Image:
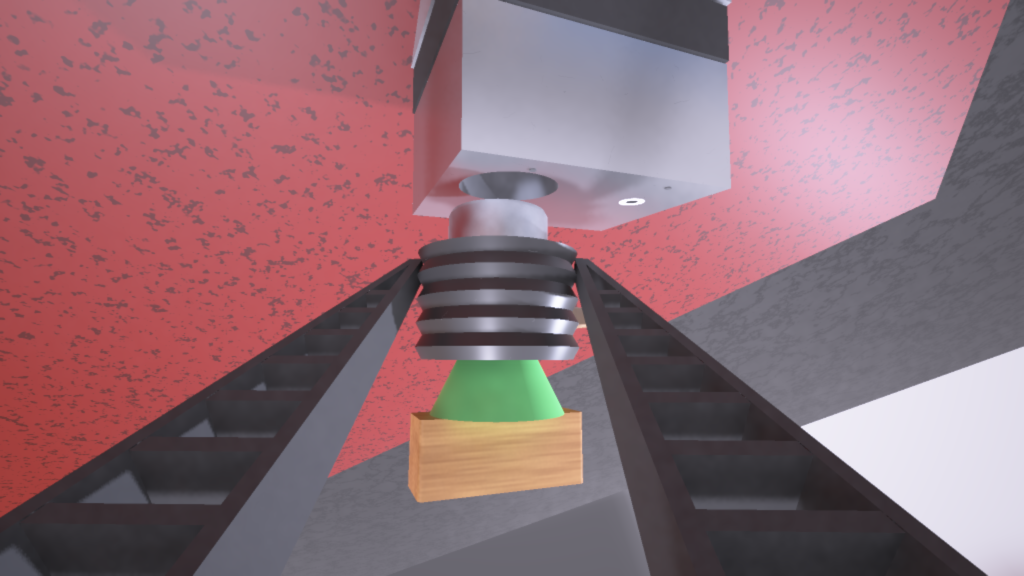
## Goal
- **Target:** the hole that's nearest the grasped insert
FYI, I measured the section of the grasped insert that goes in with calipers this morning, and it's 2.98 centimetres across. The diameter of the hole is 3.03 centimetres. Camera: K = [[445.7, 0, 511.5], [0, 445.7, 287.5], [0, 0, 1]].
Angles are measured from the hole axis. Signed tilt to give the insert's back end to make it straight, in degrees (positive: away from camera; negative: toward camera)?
+5°
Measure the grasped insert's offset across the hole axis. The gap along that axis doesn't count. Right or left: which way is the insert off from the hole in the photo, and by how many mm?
Left, 3 mm
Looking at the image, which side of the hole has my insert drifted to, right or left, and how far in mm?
Left, 3 mm
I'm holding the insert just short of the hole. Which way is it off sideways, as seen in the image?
Left.
